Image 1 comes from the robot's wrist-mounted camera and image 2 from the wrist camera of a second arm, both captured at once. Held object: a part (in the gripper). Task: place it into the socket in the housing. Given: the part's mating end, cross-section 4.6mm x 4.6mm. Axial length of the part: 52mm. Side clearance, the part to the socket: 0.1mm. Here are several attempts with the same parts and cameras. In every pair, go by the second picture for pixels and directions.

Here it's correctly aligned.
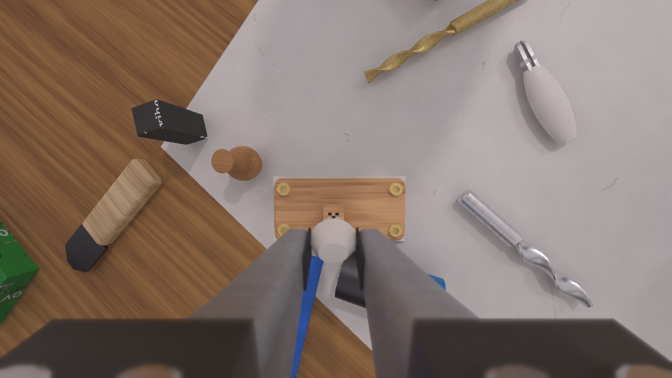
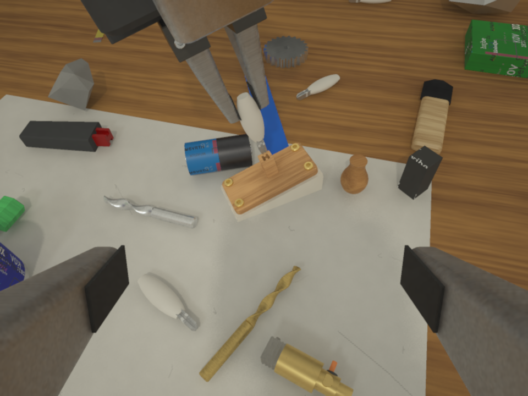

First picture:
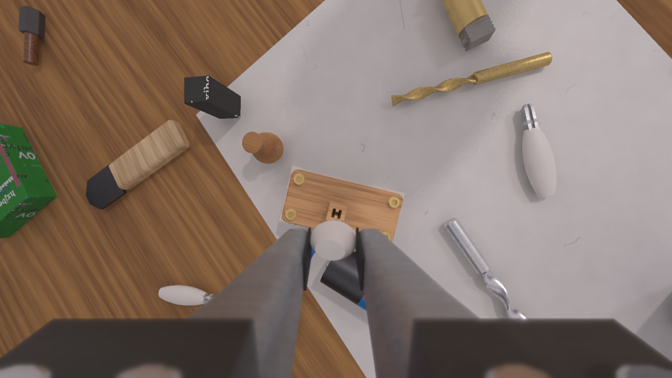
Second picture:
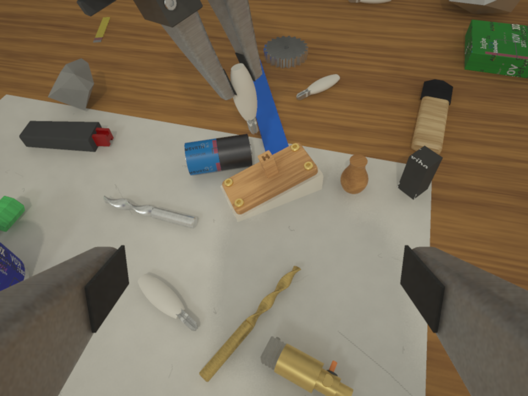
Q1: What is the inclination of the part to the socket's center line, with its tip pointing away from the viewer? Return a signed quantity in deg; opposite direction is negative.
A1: 2
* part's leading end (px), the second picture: (254, 132)
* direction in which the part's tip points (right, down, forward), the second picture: [0.15, 0.53, 0.84]

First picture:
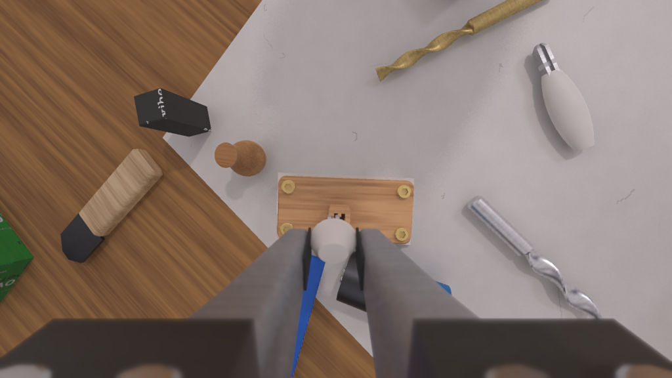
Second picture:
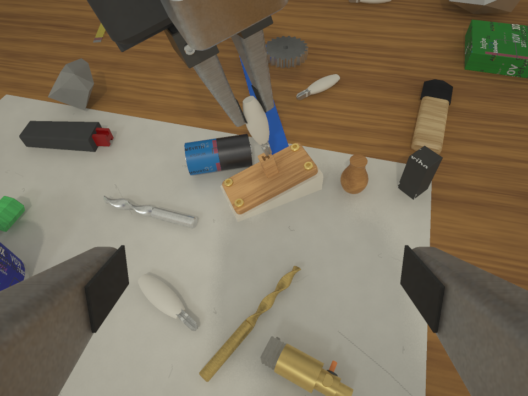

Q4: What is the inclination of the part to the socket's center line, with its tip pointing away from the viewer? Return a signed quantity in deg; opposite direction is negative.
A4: 0
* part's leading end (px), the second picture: (268, 154)
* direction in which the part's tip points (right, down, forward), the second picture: [0.23, 0.52, 0.82]

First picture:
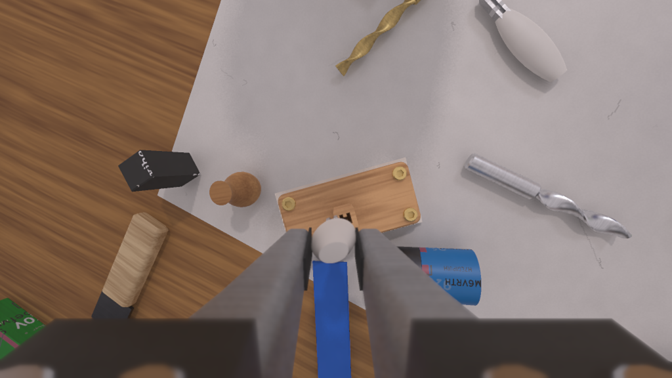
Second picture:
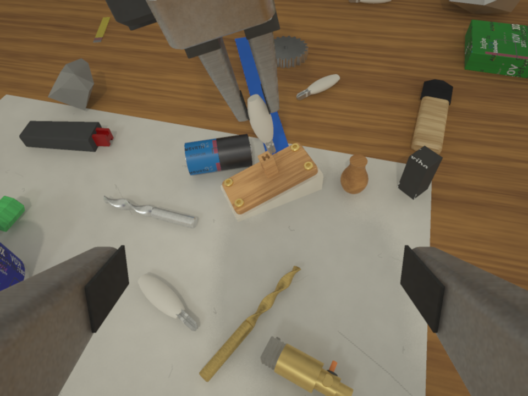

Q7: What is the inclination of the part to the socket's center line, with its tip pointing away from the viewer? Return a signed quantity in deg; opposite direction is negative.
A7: 0
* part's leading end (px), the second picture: (272, 152)
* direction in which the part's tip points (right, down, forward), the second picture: [0.23, 0.52, 0.82]

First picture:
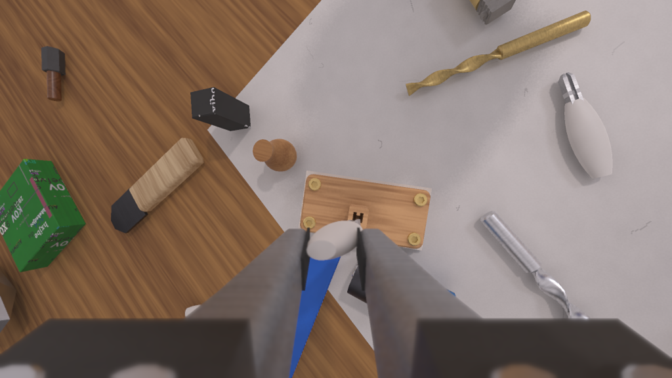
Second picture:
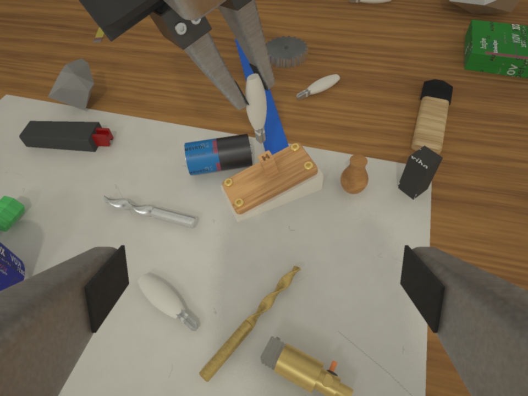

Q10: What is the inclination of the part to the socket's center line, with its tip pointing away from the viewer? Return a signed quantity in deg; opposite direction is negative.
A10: -1
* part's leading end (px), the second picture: (261, 142)
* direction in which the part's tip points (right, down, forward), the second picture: [0.08, 0.59, 0.80]

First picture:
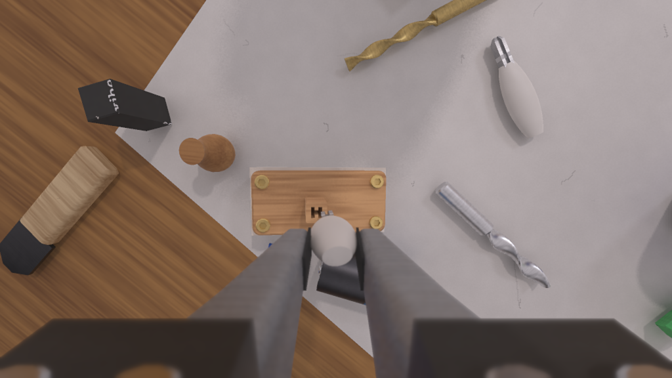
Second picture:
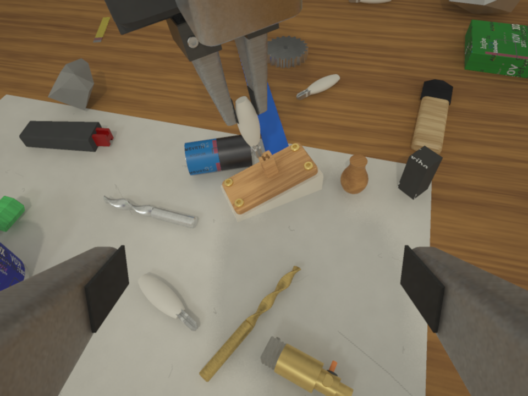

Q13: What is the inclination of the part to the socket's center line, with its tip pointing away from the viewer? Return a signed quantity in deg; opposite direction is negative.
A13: 0
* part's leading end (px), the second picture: (258, 156)
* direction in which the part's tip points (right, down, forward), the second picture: [0.19, 0.54, 0.82]
